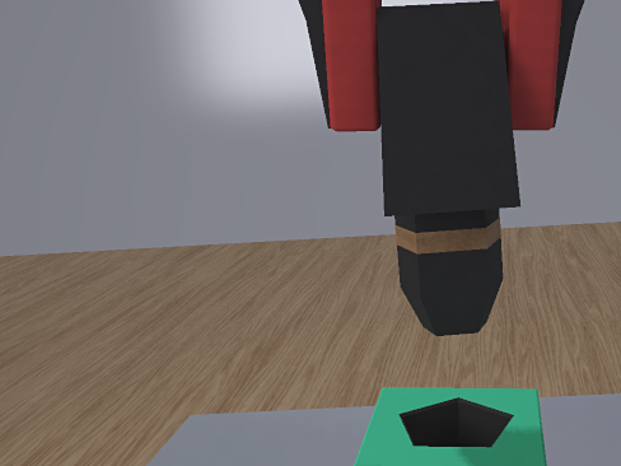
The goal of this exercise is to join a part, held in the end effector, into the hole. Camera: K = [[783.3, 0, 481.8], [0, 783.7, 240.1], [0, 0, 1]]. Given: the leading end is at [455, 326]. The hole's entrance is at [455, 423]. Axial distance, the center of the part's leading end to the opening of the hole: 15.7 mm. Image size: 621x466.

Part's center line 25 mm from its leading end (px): [445, 178]
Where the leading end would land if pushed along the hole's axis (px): [456, 413]
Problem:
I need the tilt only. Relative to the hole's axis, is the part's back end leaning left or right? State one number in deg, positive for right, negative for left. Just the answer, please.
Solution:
-3
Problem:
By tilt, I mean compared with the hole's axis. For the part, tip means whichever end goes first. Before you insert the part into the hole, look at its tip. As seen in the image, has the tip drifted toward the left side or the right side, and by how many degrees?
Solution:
The right side, 3 degrees
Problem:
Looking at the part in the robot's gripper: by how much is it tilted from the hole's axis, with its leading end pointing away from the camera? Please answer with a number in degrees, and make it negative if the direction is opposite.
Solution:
-3
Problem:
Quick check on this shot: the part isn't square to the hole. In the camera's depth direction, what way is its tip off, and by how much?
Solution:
Toward the camera, 3°
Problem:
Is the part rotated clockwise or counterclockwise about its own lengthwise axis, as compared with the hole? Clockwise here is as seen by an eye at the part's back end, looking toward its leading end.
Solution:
Counterclockwise
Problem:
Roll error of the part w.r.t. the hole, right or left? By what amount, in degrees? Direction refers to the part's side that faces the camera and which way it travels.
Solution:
7° right
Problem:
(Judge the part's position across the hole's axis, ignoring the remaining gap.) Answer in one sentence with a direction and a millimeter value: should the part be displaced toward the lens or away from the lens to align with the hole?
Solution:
It should be displaced 3.6 mm toward the lens.
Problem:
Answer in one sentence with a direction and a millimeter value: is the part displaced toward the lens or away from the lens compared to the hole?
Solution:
It is displaced 3.6 mm away from the lens.
